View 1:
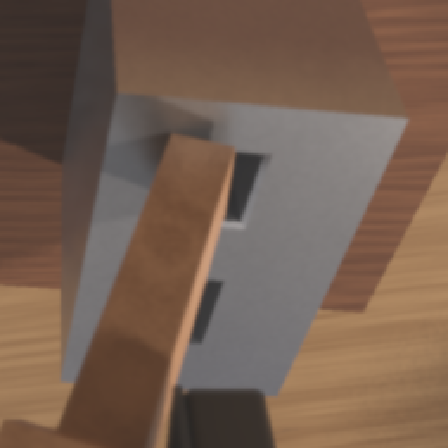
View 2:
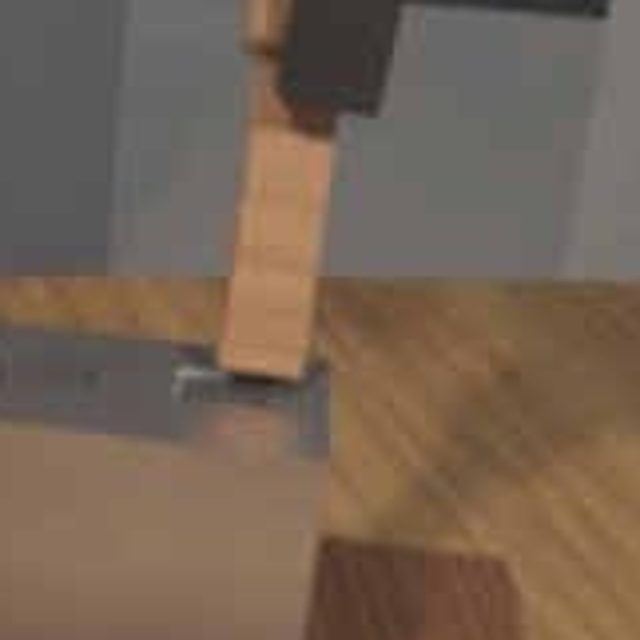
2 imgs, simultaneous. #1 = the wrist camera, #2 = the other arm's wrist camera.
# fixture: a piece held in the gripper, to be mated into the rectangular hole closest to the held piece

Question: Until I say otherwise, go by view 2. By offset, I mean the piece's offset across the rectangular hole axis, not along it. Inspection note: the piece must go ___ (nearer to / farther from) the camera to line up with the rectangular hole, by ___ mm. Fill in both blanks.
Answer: Nearer to, 2.9 mm

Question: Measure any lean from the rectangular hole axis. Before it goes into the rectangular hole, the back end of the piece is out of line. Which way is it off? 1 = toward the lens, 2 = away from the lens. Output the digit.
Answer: 2

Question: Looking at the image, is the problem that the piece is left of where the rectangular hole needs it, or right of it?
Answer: It's right of it.

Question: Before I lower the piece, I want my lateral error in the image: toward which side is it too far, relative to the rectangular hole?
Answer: The right.
